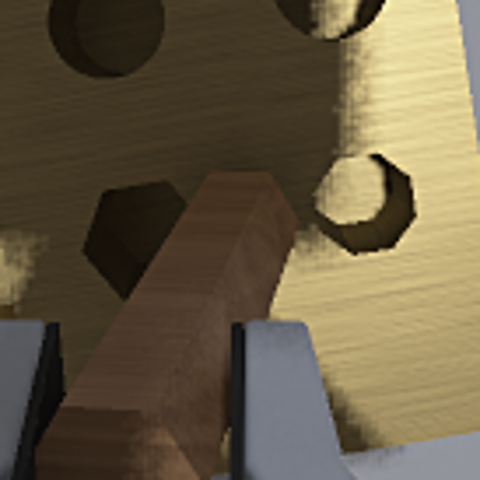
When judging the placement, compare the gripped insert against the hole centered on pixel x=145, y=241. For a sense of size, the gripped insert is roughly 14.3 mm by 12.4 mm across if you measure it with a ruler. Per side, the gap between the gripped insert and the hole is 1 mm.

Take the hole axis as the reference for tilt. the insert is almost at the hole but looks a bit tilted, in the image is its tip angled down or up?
its tip is angled up.
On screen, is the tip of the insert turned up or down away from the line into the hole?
up
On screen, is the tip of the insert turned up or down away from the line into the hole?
up
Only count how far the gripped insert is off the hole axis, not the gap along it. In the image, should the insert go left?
Yes
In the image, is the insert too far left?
No
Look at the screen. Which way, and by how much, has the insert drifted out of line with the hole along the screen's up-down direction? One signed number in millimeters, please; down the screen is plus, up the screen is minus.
-4 mm
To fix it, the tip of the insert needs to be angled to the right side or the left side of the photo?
It needs to be angled to the left side.
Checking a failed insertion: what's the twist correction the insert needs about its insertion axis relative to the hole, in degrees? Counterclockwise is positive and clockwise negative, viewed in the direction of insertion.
9°
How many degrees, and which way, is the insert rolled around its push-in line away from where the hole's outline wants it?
9° clockwise.
